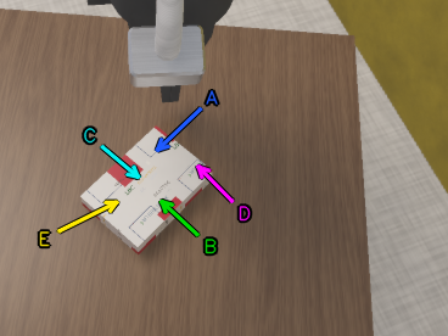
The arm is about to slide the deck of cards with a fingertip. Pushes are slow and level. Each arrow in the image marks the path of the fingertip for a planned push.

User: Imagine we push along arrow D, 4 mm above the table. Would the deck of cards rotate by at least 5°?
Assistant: Yes.
